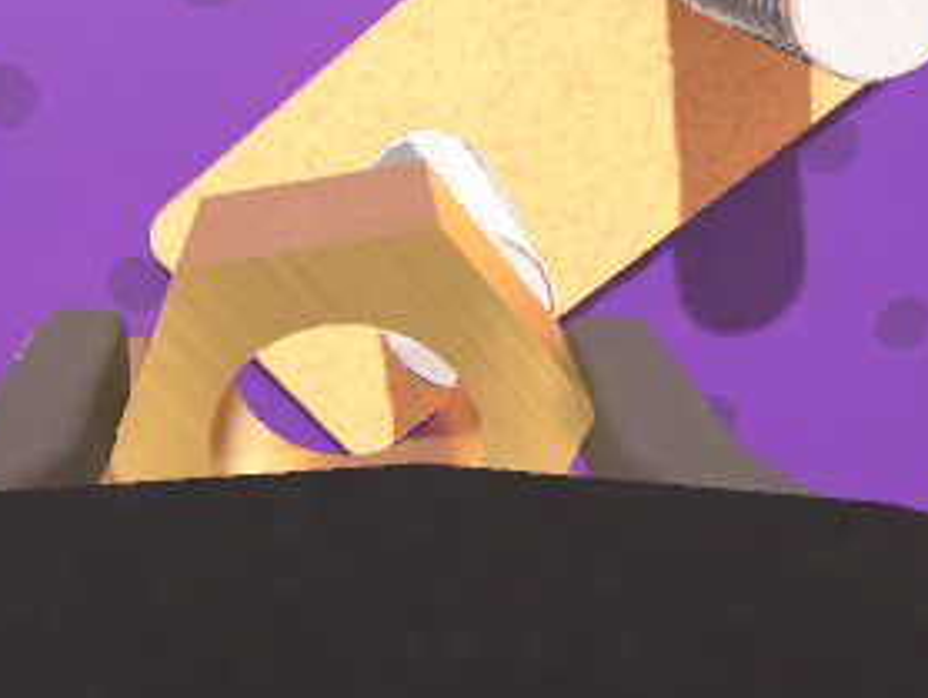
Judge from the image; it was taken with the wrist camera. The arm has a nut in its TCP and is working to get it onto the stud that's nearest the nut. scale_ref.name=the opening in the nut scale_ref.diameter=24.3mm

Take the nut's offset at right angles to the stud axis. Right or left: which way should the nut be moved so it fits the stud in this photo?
right
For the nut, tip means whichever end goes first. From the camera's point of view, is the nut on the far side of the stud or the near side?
The near side
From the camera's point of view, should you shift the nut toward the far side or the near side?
The far side
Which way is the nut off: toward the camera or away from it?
Toward the camera, 13.2 mm.
